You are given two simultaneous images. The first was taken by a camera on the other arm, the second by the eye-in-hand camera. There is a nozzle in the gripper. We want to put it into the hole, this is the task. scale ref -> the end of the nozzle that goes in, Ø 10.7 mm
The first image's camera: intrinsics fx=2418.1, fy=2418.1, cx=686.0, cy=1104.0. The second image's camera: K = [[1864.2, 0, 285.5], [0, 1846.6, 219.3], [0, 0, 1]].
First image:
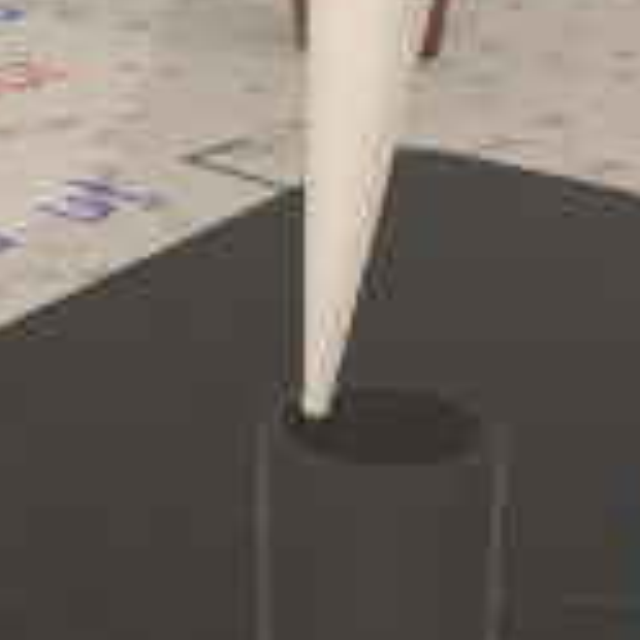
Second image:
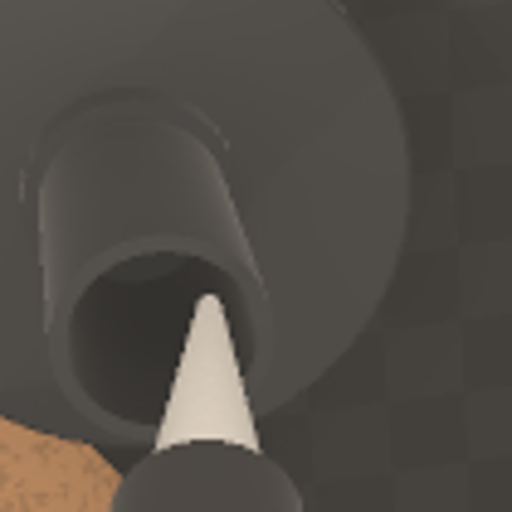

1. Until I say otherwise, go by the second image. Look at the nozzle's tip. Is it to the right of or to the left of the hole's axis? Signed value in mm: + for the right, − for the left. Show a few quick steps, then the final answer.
Tip at (209, 304), hole at (162, 340)
Gap along the axis ≈ 1.4 mm
Pushed straight in, it lands at (207, 299)
Its miss has a component of 54.0 px to the right
Scale that way ≈ 10.31 px/mm
Offset = 54.0 / 10.31 = 5.2 mm
=> 5.2

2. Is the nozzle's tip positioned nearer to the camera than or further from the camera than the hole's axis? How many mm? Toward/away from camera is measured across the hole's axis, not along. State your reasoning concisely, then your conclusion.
The second image: tip at (209, 304), hole at (162, 340)
The first image: tip at (315, 410), hole at (382, 425)
Let g be the gap along the axis, d the offset away from the second image's camera, and s the offset to the right in the second image
s ≈ 5.2 mm
In the second image it looks -2.4 mm out along the axis: 0.41 g + 0.91 d - 0.03 s = -2.4
In the first image it looks 1.0 mm out along the axis: 0.93 g + 0.35 d + 0.13 s = 1.0
Solving: g = 1.5 mm, d = -3.2 mm
=> nearer, 3.2 mm

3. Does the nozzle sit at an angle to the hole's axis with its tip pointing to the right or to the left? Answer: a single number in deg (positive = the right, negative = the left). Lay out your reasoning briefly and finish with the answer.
Tip at (209, 304)
30 mm back along its center line: (207, 460)
If it were straight, that would be at (249, 443)
The difference has a component of 45.2 px to the left
At about 12.31 px/mm, that's 45.2 / 12.31 = 3.7 mm
Its back end leans asin(3.7 / 30) = 7° that way, so its tip points to the right
=> 7

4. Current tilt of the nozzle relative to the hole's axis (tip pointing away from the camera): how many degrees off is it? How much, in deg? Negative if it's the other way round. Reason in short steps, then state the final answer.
Tip at (209, 304)
30 mm back along its center line: (207, 460)
If it were straight, that would be at (249, 443)
The difference has a component of 6.8 px further from the camera
At about 10.86 px/mm, that's 6.8 / 10.86 = 0.6 mm
Its back end leans asin(0.6 / 30) = 1° that way, so its tip points nearer to the camera
=> -1
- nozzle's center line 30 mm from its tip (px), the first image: (360, 62)
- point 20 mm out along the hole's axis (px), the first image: (386, 198)
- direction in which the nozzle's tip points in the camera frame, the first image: [-0.22, 0.77, 0.60]
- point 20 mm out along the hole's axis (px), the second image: (182, 430)
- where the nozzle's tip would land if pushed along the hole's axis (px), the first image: (315, 426)

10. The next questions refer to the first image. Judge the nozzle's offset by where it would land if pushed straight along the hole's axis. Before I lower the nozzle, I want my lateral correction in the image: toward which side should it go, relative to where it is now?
The right.

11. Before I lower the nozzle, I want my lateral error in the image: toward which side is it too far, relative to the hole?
The left.
